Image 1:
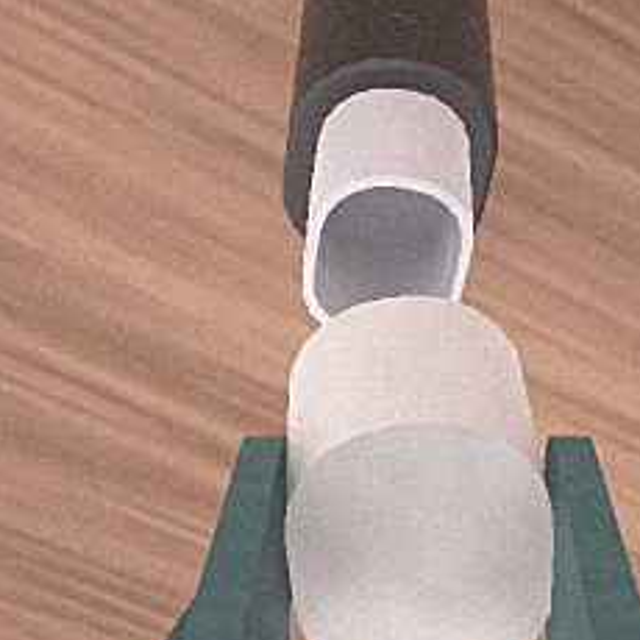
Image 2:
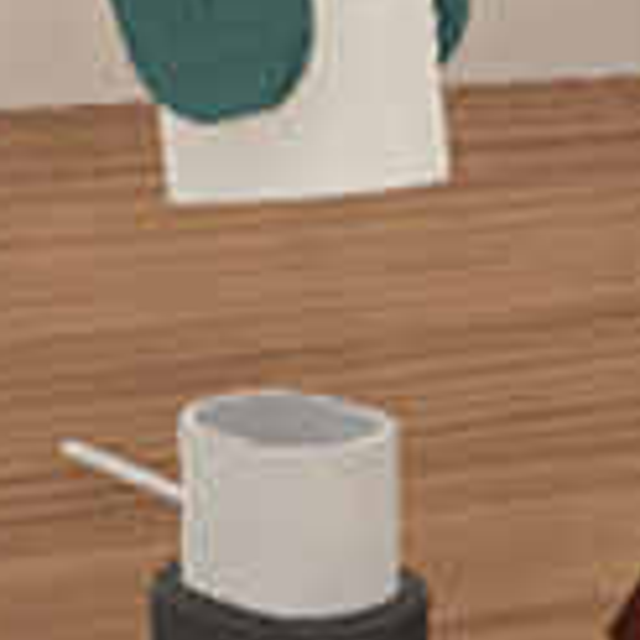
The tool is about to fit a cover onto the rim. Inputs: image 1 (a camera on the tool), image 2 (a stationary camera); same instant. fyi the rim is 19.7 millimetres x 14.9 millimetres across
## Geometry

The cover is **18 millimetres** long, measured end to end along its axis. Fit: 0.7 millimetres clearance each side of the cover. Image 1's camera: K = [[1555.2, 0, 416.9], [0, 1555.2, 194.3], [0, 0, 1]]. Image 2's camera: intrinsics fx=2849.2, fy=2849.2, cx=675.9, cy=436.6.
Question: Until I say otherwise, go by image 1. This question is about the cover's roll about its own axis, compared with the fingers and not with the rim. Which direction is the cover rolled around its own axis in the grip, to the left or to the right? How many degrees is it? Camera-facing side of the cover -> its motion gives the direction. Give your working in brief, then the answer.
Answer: Across its leading end, its midline runs from [293, 431] to [524, 409]
Square in the fingers, that would run from [292, 424] to [524, 417]
So it's rolled about 4° to the left
So: left, 4°
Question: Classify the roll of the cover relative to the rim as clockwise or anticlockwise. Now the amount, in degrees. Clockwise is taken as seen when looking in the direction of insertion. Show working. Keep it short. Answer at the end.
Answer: Across its leading end, its midline runs from [293, 431] to [524, 409]
Matched to the rim, that would run from [293, 408] to [522, 432]
So it's rolled about 14° anticlockwise
So: anticlockwise, 14°
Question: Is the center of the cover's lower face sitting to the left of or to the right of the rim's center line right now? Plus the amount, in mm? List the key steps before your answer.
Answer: Leading end at [409, 420], rim at [386, 263]
Gap along the axis ≈ 20.0 mm
Pushed straight on, it lands at [409, 270]
Its miss has a component of 22.8 px to the right
Scale that way ≈ 10.79 px/mm
Offset = 22.8 / 10.79 = 2.1 mm
So: right, 2.1 mm
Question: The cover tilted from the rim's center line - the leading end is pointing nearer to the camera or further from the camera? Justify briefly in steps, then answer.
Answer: If it were straight, the cover would be seen about 44° from end-on
It's seen about 34° from end-on
Its back end leans 44 - 34 = 10° nearer to the camera, so its leading end points further from the camera
So: further
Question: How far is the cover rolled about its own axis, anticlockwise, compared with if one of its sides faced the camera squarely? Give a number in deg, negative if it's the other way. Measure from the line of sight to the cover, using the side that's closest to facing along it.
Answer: 0
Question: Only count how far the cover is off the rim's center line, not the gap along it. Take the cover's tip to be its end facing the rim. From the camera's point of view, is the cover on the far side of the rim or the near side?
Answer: The far side
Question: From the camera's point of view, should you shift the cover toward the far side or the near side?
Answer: The near side
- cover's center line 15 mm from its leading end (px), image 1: [419, 536]
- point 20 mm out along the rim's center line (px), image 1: [383, 413]
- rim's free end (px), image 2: [288, 420]
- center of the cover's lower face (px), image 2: [310, 191]
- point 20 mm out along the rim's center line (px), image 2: [287, 194]
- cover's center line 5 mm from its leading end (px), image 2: [303, 132]
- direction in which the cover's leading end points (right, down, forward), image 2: [0.08, 0.98, 0.16]
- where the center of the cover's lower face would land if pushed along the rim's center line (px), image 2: [311, 416]
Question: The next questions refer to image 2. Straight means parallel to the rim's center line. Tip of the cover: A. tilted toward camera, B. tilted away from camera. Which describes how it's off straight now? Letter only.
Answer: A
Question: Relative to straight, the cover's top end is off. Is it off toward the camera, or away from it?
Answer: away
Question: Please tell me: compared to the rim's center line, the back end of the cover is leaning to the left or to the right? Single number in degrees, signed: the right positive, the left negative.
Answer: -6
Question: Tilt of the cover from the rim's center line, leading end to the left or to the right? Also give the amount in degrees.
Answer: right, 6°
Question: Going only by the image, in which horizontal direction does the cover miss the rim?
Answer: Rightward
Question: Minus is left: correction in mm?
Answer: -1.9 mm
